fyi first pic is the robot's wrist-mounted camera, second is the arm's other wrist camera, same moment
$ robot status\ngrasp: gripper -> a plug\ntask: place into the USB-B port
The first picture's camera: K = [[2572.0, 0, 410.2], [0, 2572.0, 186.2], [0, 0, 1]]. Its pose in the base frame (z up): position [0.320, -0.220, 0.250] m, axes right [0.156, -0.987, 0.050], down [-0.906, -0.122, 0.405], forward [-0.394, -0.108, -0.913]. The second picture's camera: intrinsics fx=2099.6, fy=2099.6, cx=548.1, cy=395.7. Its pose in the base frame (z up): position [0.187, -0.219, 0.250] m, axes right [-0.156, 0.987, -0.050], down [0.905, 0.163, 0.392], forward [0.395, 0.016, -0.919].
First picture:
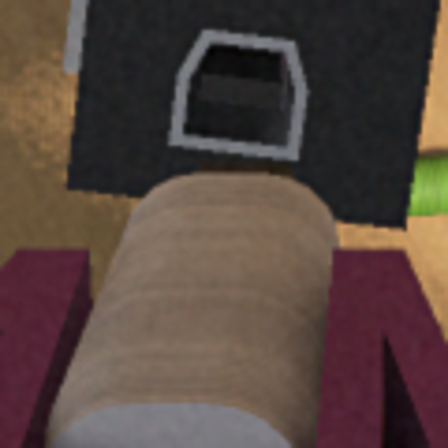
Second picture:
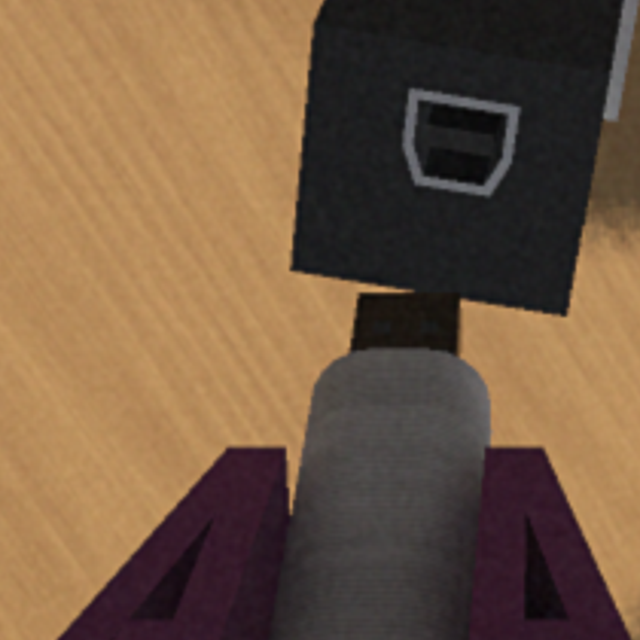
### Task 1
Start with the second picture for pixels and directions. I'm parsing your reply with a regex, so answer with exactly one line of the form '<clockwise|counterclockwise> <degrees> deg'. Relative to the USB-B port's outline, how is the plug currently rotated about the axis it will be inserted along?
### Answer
counterclockwise 8.4 deg
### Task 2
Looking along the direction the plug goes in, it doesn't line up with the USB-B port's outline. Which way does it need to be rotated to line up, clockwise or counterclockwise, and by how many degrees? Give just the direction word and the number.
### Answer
clockwise 8.4
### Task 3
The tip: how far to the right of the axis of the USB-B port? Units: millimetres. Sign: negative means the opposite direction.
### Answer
0
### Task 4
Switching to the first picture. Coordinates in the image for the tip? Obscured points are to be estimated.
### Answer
(245,214)
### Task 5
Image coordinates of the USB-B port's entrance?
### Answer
(241,94)
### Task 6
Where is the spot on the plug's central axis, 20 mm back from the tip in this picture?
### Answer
(224,304)
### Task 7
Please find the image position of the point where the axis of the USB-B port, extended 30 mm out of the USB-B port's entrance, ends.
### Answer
(245,195)
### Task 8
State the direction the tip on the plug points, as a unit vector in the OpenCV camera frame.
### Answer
[0.00, -0.25, 0.97]
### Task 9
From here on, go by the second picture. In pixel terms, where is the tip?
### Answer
(411,331)
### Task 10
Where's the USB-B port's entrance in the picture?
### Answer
(458,144)
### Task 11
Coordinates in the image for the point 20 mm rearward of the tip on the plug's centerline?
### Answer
(395,475)
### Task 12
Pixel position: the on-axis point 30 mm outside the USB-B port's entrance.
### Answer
(417,300)
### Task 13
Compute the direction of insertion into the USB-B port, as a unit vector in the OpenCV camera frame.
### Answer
[0.07, -0.53, 0.85]
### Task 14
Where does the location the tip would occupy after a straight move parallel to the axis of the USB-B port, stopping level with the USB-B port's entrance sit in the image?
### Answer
(459,144)
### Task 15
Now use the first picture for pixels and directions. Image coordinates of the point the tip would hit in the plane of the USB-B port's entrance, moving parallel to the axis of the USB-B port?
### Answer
(240,94)
